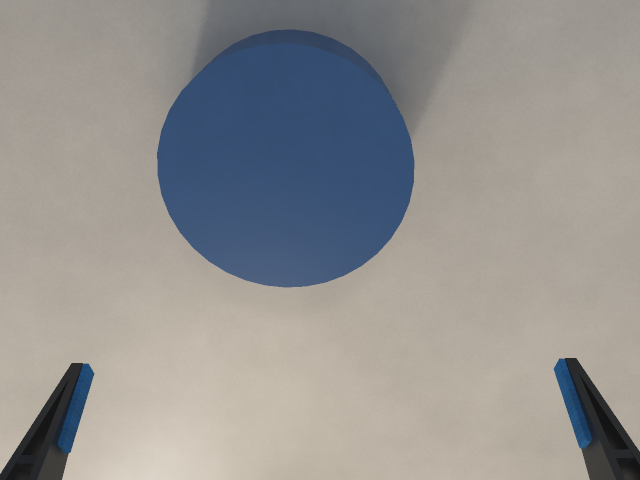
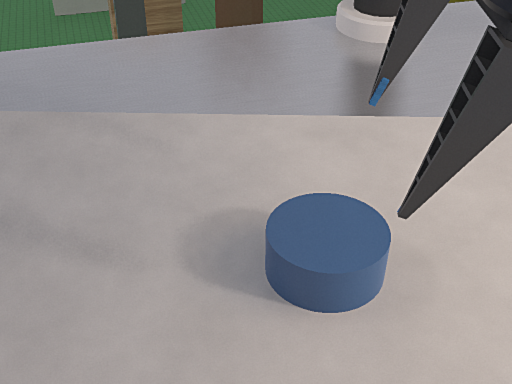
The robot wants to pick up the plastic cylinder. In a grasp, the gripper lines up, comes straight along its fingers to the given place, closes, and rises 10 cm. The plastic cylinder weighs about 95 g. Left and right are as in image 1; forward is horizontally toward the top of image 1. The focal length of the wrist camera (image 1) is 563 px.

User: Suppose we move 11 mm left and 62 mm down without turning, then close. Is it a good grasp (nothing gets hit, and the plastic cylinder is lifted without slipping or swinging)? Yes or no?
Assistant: No

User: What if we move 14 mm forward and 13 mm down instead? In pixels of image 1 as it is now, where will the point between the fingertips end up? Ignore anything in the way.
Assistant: (323, 277)

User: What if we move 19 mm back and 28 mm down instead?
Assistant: (322, 352)
